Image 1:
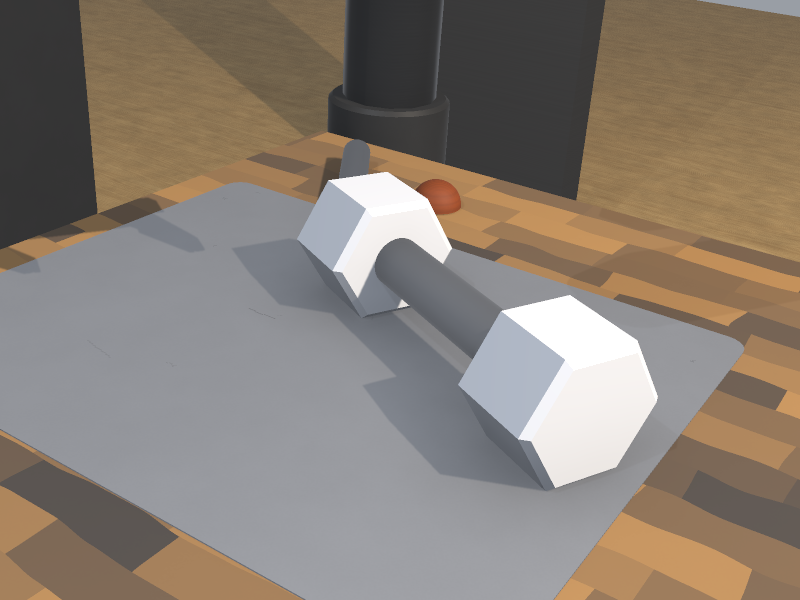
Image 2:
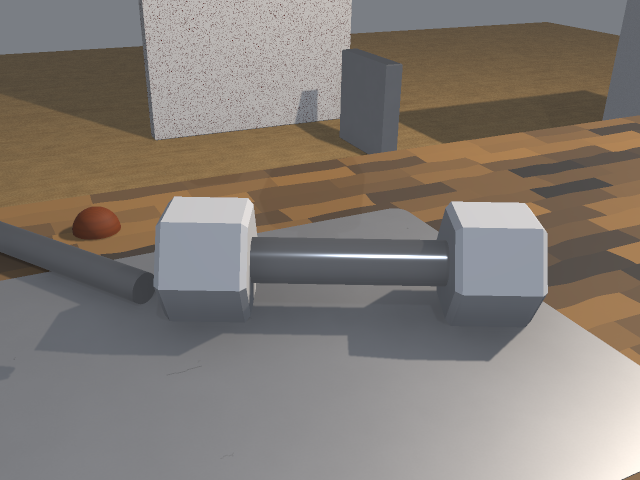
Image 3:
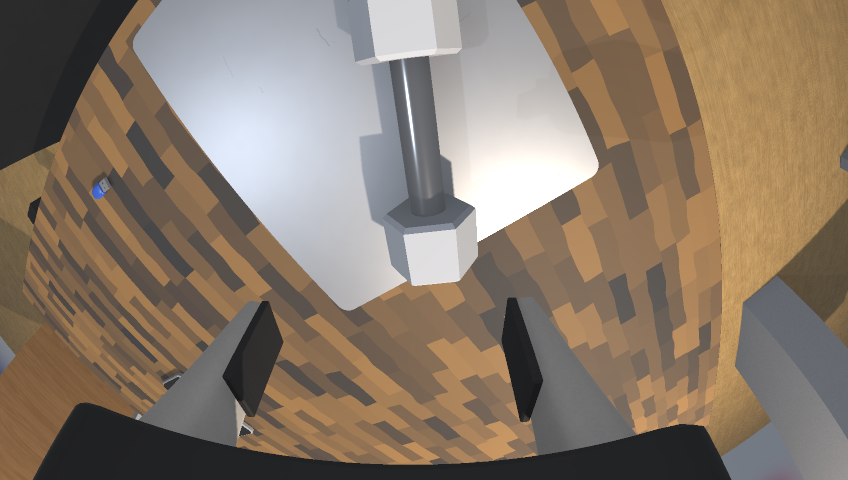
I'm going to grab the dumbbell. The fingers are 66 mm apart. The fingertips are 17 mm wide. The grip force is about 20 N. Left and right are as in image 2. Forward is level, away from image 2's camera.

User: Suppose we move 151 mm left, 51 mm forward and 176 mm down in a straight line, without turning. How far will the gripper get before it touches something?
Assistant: About 158 mm
